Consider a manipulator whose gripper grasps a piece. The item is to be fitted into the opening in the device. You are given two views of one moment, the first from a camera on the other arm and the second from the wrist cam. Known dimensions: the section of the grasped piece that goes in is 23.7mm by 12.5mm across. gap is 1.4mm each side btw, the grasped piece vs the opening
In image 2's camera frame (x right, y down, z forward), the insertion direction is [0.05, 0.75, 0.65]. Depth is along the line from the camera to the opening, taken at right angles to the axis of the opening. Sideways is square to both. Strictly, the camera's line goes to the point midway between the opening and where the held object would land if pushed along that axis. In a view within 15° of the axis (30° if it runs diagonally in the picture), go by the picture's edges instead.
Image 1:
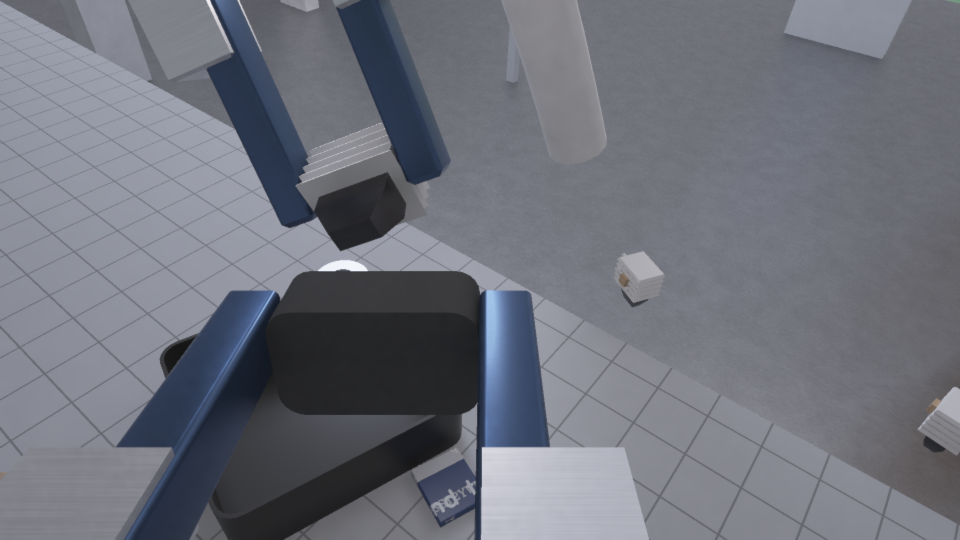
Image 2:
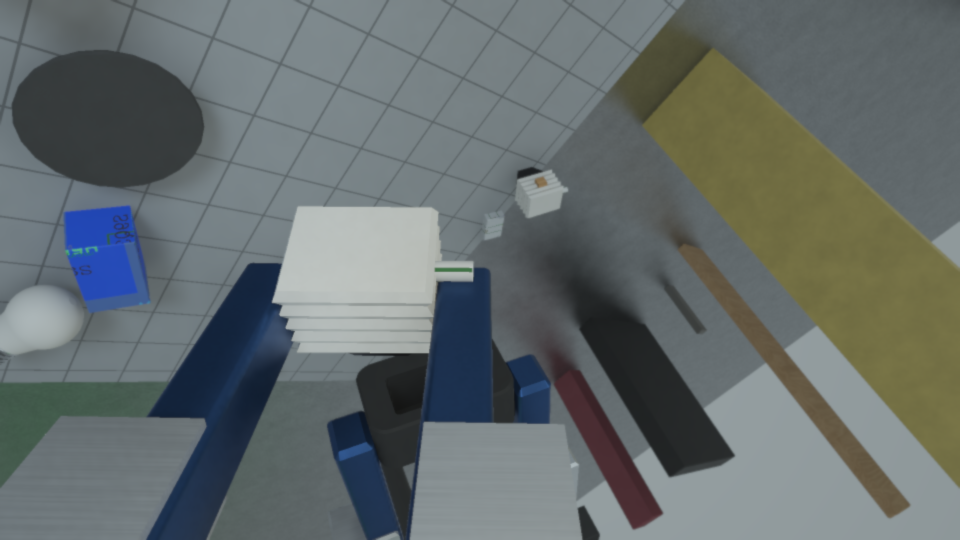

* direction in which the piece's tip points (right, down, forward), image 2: [-0.01, 0.60, 0.80]
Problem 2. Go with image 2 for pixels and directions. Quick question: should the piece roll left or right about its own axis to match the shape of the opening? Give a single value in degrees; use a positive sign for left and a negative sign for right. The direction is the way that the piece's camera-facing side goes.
-21.6
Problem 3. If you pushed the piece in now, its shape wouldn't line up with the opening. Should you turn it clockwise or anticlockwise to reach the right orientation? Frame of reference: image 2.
Turn it anticlockwise.
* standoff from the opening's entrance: 30.2 mm
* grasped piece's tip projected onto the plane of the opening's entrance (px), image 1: [330, 288]
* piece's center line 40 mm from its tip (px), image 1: [371, 161]
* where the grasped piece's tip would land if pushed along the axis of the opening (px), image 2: [400, 412]
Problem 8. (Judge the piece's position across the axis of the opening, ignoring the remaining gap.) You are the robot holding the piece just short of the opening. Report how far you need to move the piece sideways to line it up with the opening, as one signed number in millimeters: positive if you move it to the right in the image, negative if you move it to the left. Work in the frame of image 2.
+11.0 mm
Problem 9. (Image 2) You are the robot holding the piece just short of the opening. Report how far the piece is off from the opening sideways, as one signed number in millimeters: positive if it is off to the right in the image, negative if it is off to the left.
-11.0 mm
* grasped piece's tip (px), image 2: [383, 343]
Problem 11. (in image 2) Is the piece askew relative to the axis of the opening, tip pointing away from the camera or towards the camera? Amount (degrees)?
away, 12.8 deg
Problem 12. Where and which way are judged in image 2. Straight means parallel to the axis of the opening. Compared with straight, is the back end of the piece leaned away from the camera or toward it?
Toward the camera
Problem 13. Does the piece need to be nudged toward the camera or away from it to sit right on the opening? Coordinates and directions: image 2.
Away from it
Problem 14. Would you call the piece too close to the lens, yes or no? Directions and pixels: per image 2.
Yes
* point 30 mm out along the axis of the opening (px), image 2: [418, 314]
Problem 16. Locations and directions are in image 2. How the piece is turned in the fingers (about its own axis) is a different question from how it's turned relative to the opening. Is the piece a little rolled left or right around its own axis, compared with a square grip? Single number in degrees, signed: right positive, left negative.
0.2
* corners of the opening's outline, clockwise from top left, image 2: [383, 378], [463, 352], [480, 387], [396, 416]
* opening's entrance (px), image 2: [431, 382]
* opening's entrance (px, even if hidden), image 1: [382, 312]
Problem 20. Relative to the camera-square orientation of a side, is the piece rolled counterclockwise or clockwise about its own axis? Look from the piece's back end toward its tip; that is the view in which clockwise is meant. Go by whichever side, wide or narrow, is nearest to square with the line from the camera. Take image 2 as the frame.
clockwise
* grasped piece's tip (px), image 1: [354, 235]
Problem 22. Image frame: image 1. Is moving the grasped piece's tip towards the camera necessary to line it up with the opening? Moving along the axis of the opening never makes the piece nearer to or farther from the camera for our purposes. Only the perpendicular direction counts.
no
